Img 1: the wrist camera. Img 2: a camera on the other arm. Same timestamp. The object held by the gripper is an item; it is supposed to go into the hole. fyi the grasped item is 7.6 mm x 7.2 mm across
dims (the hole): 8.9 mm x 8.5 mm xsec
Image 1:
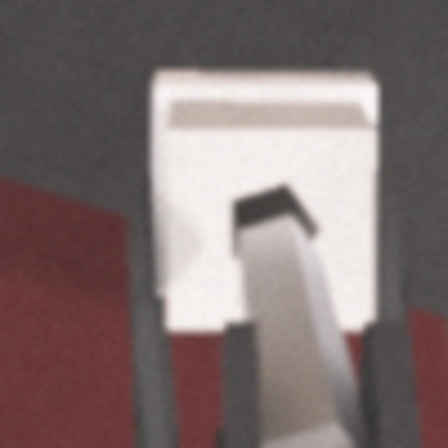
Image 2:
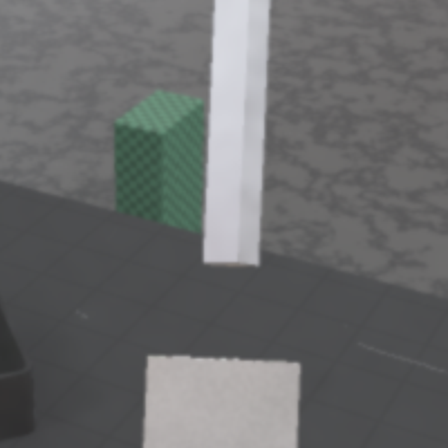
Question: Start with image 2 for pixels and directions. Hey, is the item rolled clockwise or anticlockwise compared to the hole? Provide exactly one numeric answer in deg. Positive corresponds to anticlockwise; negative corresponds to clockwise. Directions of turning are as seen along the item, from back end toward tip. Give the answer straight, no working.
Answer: 0
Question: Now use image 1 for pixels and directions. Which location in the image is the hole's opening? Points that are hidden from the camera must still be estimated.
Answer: (271, 229)
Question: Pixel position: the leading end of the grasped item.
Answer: (276, 258)
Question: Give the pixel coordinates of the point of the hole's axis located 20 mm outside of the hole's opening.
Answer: (279, 276)
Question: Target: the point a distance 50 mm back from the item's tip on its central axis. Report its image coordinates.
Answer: (303, 417)
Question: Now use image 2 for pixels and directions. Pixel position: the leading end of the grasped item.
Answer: (228, 264)
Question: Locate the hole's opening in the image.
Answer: (223, 359)
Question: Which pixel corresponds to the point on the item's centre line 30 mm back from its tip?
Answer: (237, 39)
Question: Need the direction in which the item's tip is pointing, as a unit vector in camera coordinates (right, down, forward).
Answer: [-0.05, 1.00, -0.03]
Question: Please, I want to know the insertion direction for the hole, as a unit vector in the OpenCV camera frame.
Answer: [-0.05, 1.00, -0.03]
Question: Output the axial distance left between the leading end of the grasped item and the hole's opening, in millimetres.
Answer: 12.7 mm
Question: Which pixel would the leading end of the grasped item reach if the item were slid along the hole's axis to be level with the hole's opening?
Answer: (223, 359)
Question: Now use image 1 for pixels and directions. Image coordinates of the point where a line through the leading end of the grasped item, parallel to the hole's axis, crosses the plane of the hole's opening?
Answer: (271, 229)
